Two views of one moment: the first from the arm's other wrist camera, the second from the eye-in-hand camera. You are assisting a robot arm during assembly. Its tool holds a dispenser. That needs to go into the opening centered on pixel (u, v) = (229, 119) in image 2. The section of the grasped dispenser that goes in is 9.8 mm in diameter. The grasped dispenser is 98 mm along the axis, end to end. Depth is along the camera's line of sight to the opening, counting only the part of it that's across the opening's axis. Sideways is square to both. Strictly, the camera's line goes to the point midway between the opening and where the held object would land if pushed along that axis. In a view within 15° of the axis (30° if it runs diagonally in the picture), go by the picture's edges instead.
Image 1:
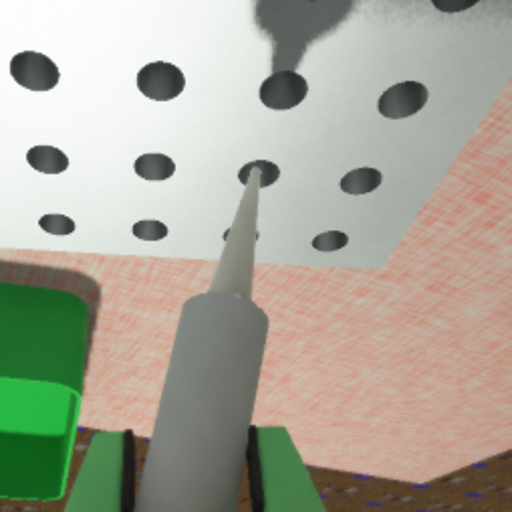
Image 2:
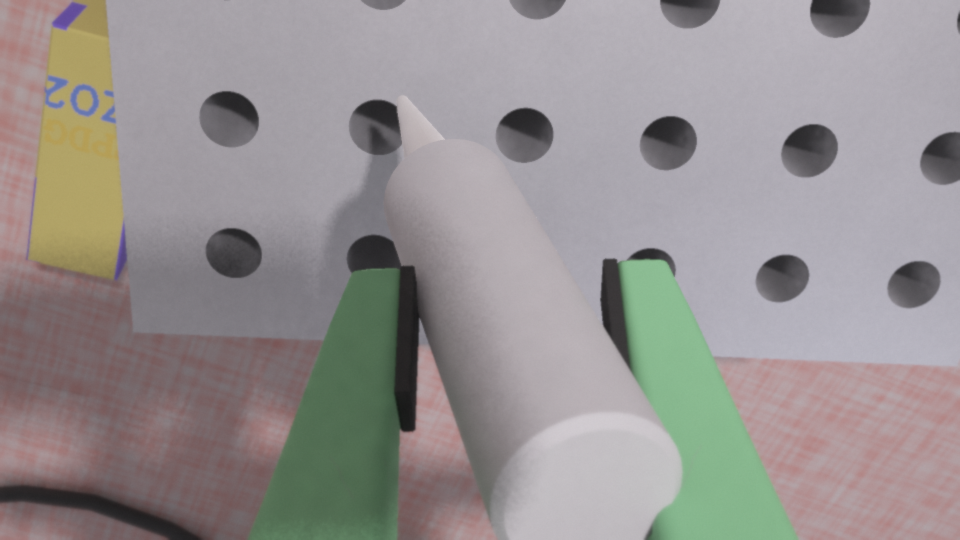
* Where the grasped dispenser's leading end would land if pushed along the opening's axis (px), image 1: [254, 122]
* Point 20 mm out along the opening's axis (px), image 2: [207, 160]
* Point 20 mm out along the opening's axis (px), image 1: [411, 179]
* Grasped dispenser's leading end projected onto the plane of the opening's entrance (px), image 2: [404, 78]
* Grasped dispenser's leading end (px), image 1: [256, 170]
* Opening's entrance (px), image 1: [402, 100]
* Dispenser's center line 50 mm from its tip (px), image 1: [212, 376]
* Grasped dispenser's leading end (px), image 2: [402, 101]

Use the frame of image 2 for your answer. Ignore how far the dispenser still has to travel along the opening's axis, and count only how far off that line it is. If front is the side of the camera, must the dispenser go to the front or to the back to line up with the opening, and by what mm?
To the back, 17 mm.

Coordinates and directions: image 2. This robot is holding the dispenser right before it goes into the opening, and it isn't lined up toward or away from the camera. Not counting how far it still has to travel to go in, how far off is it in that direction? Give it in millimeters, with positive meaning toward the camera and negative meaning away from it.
+17 mm

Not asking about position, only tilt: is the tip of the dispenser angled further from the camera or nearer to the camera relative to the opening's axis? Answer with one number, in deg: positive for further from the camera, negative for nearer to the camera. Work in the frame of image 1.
5.9

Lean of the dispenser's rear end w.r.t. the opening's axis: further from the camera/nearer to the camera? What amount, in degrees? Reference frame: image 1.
Nearer, 5.9 degrees
